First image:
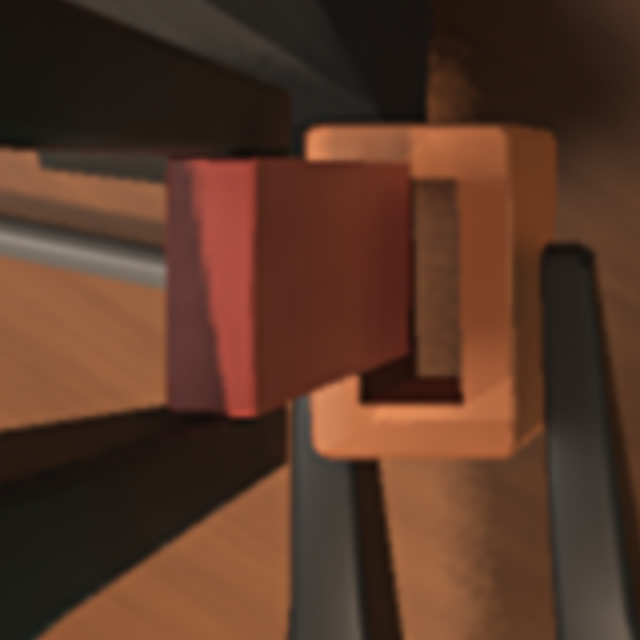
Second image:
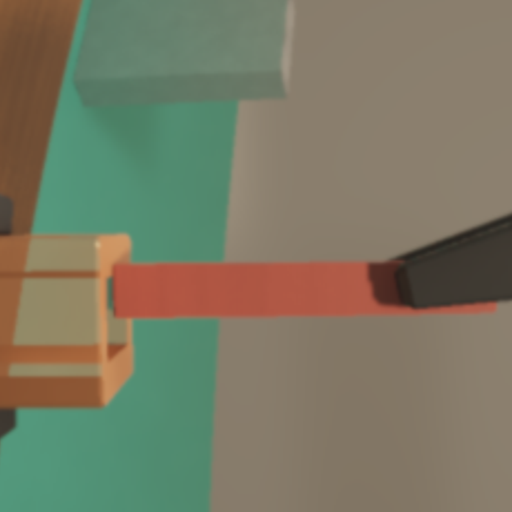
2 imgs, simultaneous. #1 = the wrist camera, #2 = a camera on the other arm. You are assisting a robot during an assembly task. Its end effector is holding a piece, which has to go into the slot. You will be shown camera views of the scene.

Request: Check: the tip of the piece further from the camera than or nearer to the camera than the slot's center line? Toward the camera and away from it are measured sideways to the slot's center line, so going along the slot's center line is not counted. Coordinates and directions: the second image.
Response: further
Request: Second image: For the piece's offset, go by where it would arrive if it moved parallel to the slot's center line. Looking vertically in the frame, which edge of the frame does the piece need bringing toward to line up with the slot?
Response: The bottom edge
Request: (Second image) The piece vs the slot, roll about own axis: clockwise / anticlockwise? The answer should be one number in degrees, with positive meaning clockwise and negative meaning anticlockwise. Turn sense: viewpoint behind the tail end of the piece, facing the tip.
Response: +2
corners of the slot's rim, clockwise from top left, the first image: (353, 177), (458, 177), (463, 406), (358, 405)
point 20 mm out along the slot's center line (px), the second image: (279, 312)
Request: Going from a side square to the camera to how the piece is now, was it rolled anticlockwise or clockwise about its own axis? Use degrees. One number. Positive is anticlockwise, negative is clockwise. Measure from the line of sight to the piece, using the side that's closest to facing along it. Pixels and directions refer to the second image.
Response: +2
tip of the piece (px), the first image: (375, 256)
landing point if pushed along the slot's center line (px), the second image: (120, 289)
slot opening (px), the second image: (117, 313)
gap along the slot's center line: 0.0001 m
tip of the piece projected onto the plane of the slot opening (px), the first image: (376, 256)
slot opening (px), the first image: (407, 291)
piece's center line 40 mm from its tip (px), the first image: (235, 281)
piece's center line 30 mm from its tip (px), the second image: (359, 286)
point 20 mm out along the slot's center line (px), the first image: (349, 307)
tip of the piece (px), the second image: (121, 289)
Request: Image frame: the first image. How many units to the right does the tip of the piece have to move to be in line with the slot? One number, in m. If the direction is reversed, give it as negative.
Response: +0.0028
